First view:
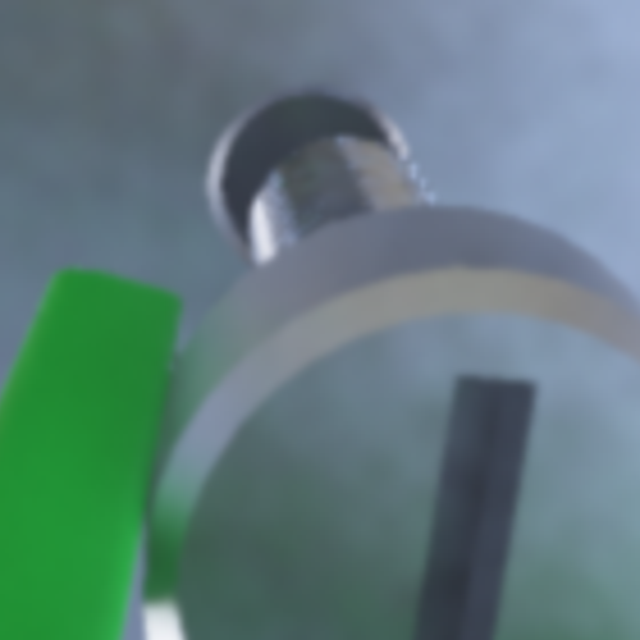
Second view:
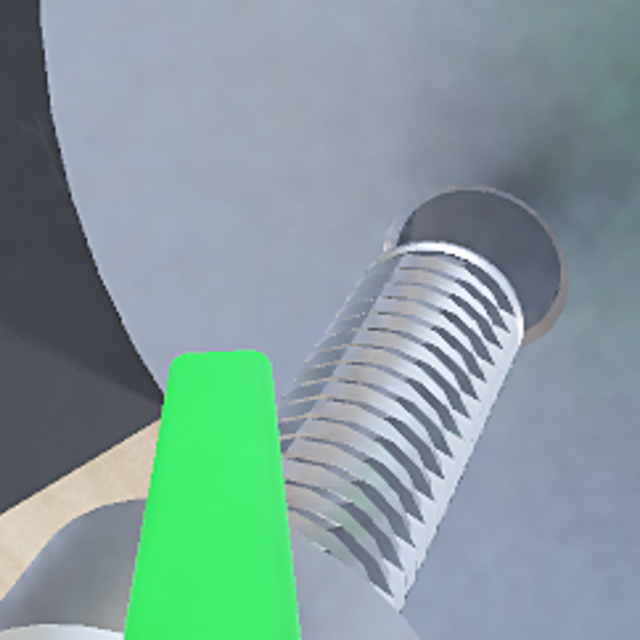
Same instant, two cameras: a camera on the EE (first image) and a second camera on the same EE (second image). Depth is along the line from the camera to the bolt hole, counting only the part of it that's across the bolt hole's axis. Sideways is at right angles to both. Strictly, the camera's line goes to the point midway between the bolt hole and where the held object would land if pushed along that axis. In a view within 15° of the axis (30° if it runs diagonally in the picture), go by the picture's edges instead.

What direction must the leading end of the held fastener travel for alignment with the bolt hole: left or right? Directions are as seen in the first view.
left
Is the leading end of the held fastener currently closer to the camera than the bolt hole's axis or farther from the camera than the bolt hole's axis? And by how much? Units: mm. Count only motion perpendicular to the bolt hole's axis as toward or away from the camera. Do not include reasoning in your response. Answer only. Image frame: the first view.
farther, 1 mm
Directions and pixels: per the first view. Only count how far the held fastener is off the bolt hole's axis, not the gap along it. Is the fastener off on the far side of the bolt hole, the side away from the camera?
Yes
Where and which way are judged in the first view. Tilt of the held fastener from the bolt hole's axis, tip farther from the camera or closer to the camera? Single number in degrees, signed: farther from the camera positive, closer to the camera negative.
1
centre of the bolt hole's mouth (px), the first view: [311, 184]
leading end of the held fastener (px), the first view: [341, 224]
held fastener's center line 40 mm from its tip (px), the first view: [437, 508]
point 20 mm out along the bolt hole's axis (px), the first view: [346, 276]
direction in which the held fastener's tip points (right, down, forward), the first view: [-0.14, -0.17, 0.97]
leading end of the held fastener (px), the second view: [441, 313]
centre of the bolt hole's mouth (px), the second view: [473, 271]
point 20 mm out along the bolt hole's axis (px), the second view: [390, 417]
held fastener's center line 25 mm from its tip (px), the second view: [313, 542]
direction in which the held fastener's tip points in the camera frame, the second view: [0.39, -0.50, 0.77]
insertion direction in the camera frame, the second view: [0.39, -0.48, 0.78]
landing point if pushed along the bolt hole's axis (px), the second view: [473, 257]
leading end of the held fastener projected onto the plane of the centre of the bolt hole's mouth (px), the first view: [327, 189]
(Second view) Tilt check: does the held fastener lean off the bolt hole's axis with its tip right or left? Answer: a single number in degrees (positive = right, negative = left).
-1
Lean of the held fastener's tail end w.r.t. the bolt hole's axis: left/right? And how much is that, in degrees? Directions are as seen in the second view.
right, 1 degree
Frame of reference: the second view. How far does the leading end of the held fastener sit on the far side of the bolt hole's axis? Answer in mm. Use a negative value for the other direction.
-1
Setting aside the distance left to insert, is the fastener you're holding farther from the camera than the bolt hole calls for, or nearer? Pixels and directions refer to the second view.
Nearer
